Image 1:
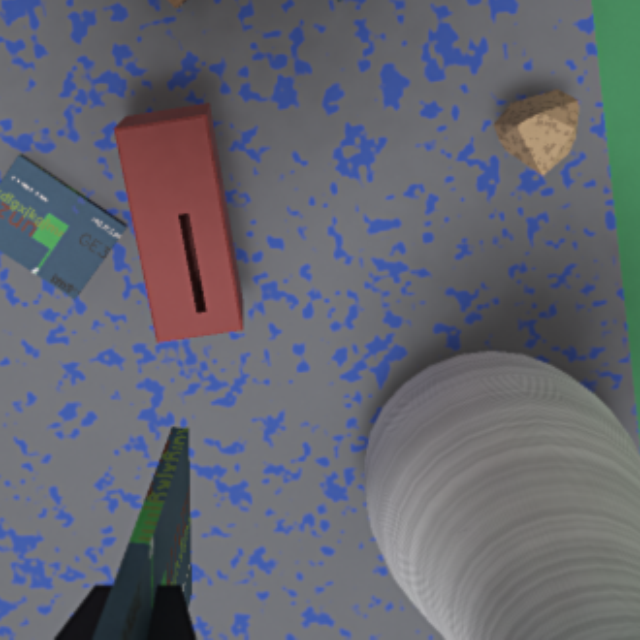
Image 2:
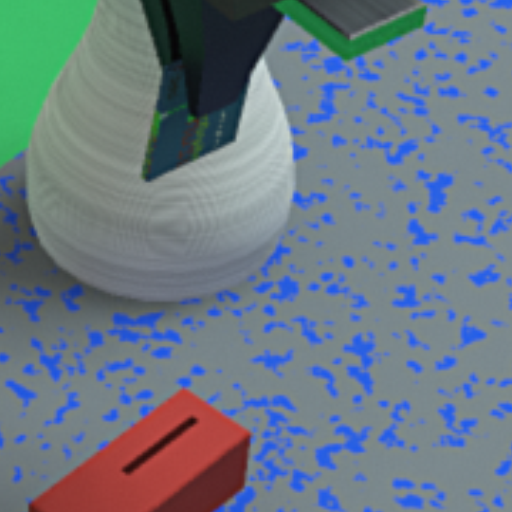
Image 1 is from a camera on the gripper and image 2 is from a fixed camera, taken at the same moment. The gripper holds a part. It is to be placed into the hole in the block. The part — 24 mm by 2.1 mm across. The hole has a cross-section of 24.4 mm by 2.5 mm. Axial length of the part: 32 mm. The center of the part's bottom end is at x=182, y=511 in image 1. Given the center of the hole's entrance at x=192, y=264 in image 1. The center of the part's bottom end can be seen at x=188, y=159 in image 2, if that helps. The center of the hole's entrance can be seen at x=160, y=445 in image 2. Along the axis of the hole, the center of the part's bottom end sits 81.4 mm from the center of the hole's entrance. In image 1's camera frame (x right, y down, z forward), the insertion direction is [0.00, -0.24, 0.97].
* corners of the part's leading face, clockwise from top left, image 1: x=172, y=426, x=189, y=427, x=192, y=592, x=176, y=590
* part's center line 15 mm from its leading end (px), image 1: x=154, y=606
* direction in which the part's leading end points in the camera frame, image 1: [0.13, -0.25, 0.96]
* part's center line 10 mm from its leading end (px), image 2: x=195, y=125
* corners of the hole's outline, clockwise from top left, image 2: x=120, y=469, x=191, y=415, x=199, y=420, x=128, y=475
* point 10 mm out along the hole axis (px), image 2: x=163, y=414
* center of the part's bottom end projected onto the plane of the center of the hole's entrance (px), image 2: x=162, y=430
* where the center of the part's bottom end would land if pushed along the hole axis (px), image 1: x=207, y=277
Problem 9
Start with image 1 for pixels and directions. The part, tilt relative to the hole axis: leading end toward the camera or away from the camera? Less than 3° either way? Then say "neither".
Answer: neither
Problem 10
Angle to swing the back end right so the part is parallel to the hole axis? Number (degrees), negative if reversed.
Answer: 7
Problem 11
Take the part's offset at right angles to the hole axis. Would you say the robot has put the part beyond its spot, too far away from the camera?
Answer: Yes
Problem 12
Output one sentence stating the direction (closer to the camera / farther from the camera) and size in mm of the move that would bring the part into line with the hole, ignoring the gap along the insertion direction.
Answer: Move it 2.8 mm closer to the camera.
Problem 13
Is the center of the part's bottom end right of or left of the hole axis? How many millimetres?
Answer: right, 3.8 mm
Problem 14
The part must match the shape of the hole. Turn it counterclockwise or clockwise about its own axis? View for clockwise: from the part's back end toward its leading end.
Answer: counterclockwise
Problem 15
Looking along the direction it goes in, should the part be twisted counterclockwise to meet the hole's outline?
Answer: Yes.
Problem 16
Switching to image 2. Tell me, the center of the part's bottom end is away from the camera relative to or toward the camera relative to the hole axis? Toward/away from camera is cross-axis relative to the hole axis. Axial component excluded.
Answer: away
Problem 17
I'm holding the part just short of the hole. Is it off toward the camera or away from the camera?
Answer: It's off away from the camera.
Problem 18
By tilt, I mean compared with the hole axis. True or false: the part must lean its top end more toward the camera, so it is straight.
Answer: False
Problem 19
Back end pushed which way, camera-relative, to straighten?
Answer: Away from the camera.
